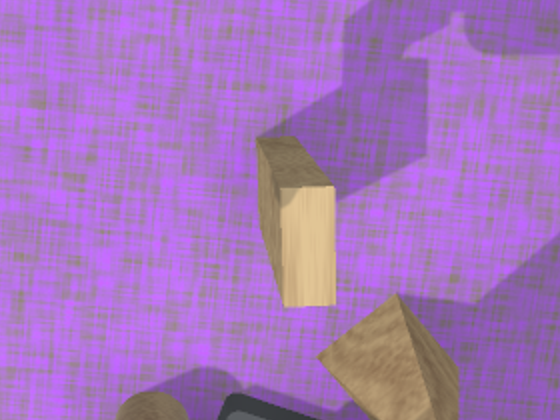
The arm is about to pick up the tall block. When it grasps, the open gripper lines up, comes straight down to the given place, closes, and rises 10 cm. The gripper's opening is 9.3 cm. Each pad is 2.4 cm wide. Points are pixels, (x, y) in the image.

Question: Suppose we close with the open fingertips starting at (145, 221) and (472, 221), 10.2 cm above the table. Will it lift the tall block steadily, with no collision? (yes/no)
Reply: no
